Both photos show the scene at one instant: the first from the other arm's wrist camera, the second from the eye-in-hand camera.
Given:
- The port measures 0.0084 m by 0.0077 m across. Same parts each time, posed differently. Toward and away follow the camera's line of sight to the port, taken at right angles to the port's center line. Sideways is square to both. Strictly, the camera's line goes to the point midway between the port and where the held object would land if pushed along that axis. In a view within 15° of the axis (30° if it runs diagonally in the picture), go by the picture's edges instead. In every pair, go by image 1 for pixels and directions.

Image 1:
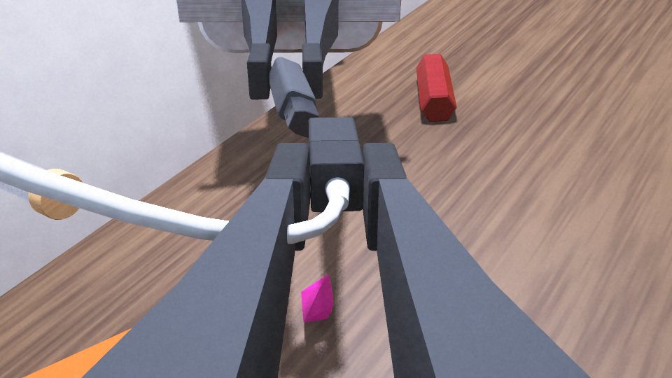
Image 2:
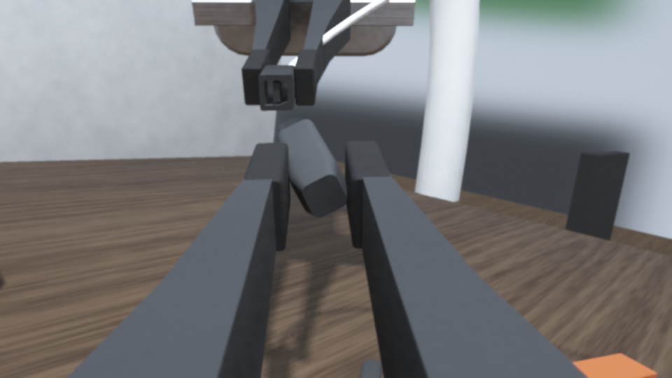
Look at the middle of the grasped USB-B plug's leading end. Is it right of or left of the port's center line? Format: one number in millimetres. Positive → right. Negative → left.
-7

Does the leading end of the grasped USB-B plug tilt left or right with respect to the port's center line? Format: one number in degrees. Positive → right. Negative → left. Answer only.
8.0

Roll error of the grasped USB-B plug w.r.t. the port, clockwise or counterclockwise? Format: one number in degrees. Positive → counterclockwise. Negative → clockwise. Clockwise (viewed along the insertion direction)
24.4

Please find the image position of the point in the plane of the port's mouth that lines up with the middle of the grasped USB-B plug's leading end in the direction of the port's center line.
x=303, y=163

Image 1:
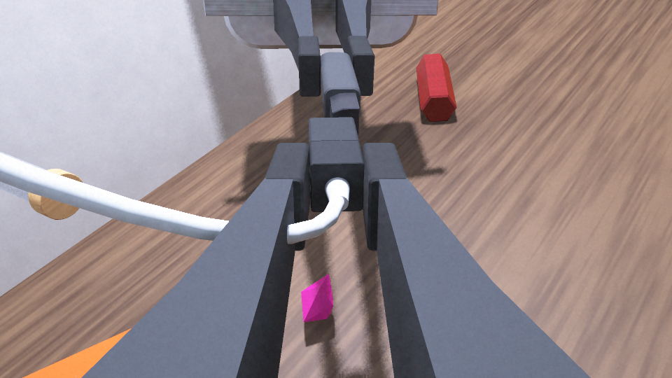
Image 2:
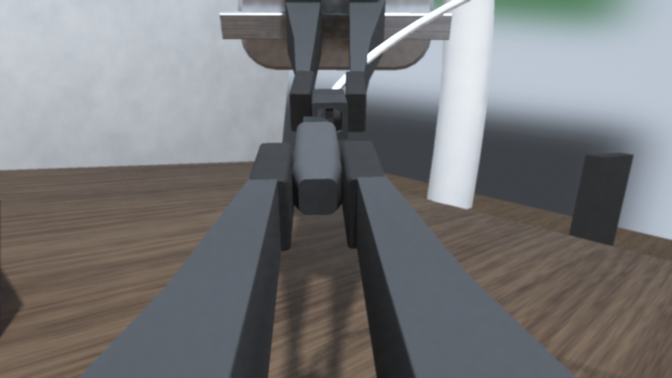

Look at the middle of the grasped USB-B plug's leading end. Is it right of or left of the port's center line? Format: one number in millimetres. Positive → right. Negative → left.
4

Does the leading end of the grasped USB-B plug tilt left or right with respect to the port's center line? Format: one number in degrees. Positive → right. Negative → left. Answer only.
0.0

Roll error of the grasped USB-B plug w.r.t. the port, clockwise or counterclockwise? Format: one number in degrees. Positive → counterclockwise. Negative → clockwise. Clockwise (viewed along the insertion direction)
0.0

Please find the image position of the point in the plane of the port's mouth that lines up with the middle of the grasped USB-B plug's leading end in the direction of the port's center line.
x=348, y=138

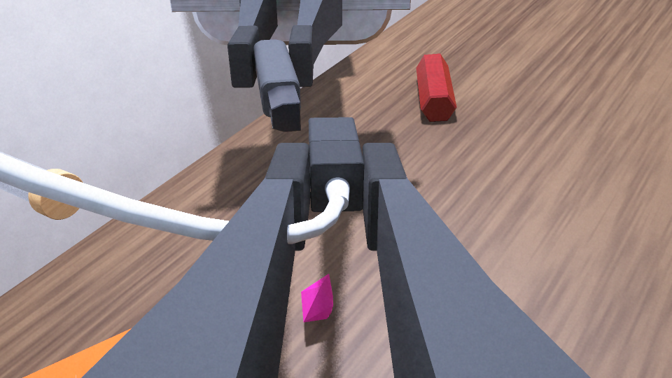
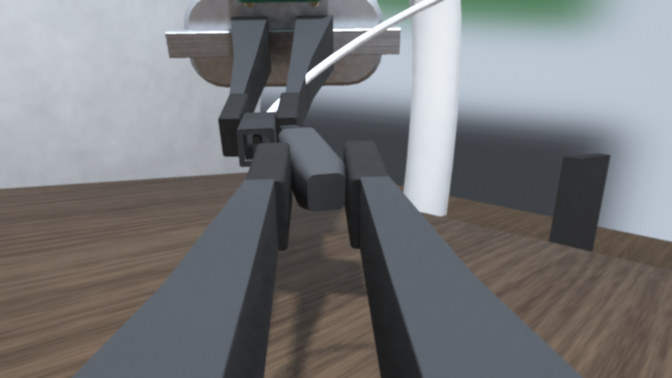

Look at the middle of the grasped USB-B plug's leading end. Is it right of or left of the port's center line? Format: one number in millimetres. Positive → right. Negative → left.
-11

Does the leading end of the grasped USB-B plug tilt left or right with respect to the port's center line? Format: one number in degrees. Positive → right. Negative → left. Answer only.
7.4

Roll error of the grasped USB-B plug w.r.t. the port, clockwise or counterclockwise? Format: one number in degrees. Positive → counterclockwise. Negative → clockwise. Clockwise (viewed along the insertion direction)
-0.9

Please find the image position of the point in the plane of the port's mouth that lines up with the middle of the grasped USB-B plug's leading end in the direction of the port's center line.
x=285, y=126

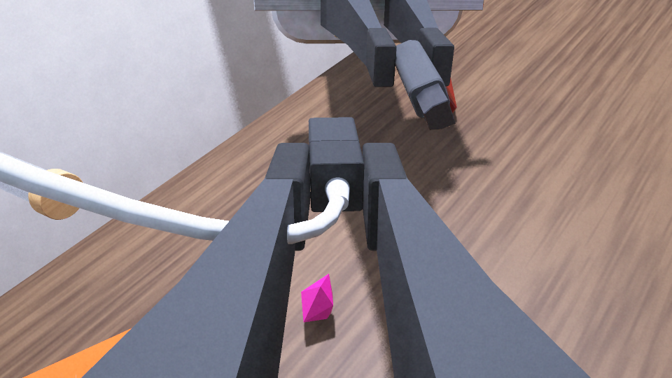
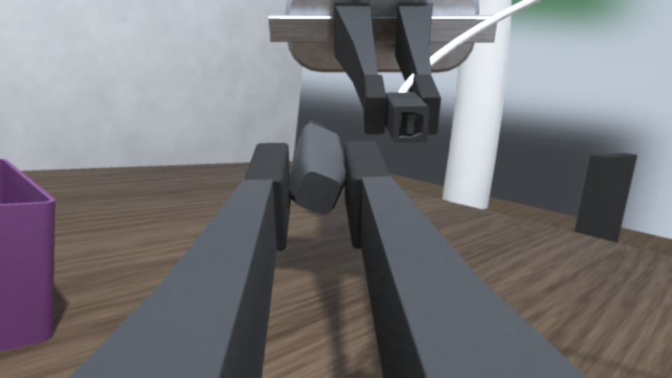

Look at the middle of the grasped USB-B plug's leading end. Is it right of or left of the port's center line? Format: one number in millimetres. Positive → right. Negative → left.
28

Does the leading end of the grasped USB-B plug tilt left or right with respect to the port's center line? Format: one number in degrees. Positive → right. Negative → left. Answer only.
-1.2

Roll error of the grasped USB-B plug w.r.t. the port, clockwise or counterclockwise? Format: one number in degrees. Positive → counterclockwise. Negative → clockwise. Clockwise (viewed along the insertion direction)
-23.9

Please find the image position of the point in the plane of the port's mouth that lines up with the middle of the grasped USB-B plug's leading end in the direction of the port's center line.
x=451, y=136

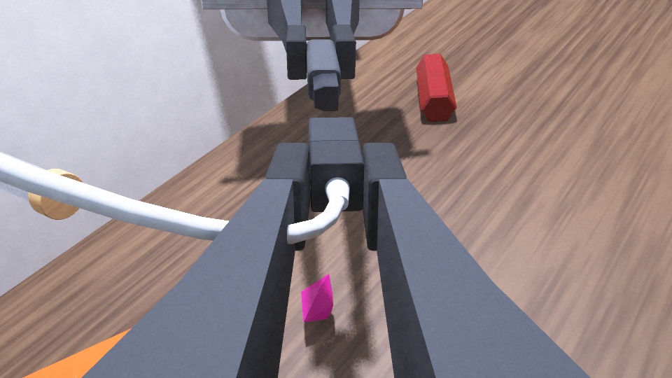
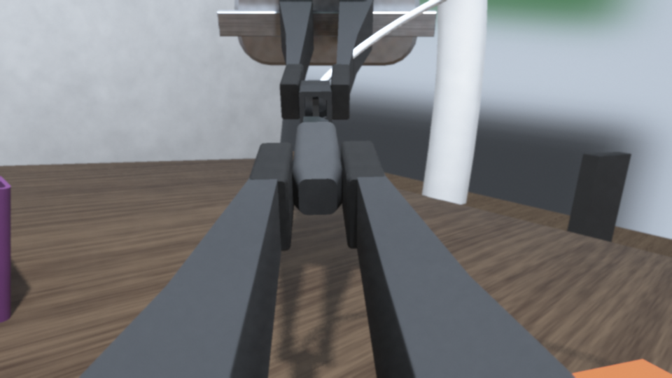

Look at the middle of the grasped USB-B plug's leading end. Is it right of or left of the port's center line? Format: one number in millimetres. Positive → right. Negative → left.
0

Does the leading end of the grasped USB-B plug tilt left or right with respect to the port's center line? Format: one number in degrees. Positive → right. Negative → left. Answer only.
0.0

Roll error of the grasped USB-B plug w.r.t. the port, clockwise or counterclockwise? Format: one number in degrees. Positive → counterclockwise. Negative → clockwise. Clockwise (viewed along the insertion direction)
0.0

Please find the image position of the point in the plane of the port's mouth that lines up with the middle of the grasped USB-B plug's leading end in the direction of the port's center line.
x=331, y=139
